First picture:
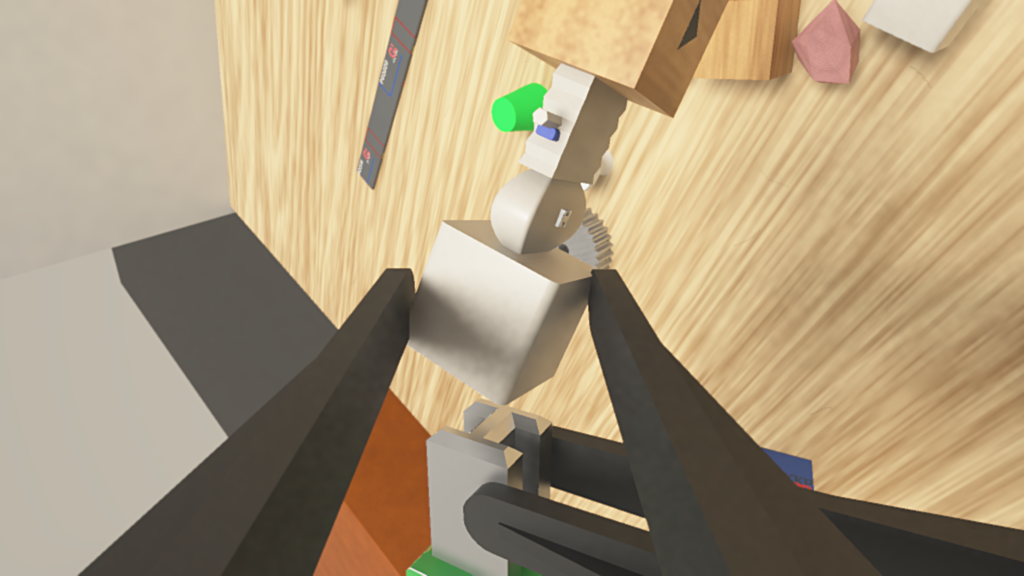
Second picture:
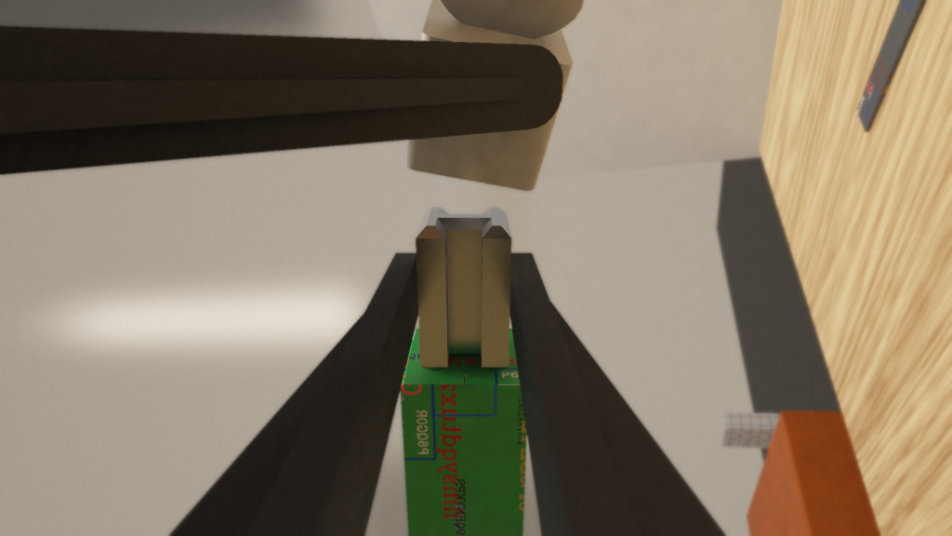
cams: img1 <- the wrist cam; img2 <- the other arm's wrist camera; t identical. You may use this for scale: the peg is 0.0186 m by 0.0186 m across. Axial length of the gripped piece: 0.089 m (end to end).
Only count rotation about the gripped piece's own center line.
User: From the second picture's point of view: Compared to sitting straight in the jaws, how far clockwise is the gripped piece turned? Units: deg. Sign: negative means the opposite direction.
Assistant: 28.5
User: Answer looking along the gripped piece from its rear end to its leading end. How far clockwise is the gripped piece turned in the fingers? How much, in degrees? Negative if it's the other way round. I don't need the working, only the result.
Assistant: 28.5
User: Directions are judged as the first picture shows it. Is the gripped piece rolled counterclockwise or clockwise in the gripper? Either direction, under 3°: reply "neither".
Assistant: clockwise
